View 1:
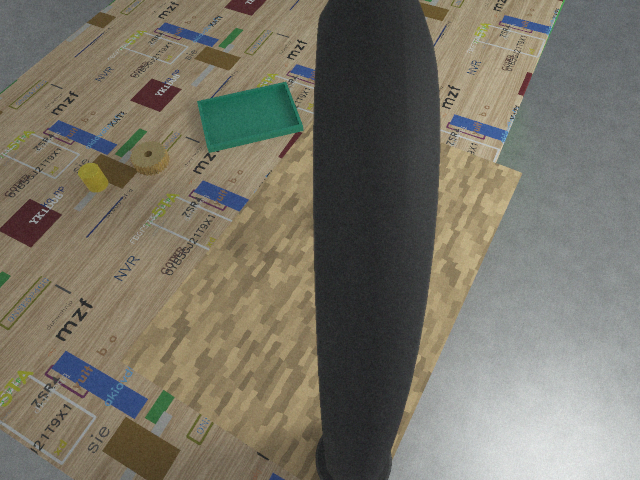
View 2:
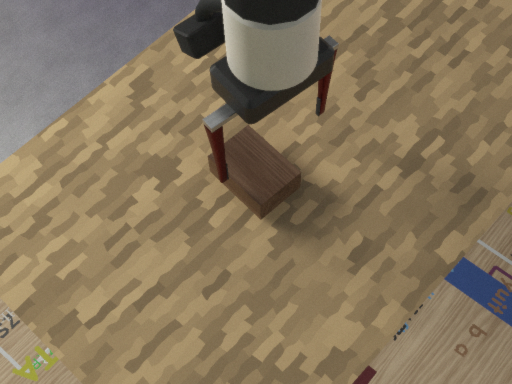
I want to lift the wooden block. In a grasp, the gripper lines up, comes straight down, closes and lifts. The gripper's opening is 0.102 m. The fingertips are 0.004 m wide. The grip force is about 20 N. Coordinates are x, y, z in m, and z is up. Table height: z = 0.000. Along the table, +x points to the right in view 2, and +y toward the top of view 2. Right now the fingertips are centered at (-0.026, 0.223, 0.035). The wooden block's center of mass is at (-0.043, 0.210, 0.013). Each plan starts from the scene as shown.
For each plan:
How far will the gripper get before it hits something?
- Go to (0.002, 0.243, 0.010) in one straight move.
About 0.015 m
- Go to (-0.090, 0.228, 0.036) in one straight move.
All the way
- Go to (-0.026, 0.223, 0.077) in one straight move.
All the way
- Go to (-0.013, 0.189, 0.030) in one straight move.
All the way
